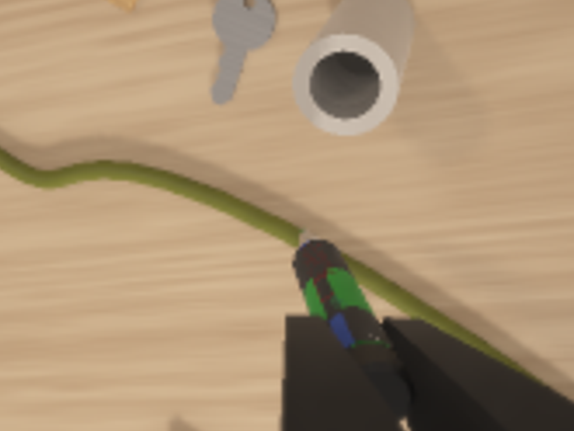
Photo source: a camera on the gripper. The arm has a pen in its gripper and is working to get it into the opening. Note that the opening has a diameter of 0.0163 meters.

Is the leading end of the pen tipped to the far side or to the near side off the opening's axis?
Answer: far side
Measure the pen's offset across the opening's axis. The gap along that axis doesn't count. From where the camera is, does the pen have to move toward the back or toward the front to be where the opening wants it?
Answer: front
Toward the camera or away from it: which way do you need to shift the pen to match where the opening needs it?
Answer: Toward
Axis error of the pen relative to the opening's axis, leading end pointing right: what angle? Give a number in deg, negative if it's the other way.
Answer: -12
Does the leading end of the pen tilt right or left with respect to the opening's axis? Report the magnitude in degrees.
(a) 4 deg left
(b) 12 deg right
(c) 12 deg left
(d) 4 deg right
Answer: c
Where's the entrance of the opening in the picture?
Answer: [344, 85]
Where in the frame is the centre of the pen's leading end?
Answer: [302, 230]
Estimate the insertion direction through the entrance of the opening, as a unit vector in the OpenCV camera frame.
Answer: [0.30, -0.33, 0.89]
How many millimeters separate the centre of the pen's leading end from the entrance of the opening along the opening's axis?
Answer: Unclear from this far: roughly 0 to 17 mm. A closer look would settle it.
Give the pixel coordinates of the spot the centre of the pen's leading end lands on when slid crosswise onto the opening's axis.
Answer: [344, 86]
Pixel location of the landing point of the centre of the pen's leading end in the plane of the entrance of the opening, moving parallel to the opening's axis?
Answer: [303, 229]
